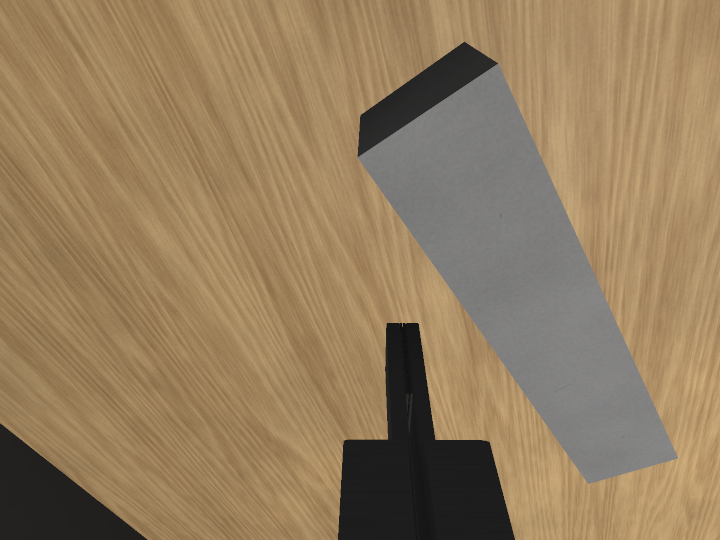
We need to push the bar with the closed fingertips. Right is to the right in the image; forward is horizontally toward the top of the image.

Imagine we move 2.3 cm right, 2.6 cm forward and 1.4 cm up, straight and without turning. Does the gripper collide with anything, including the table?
Yes.
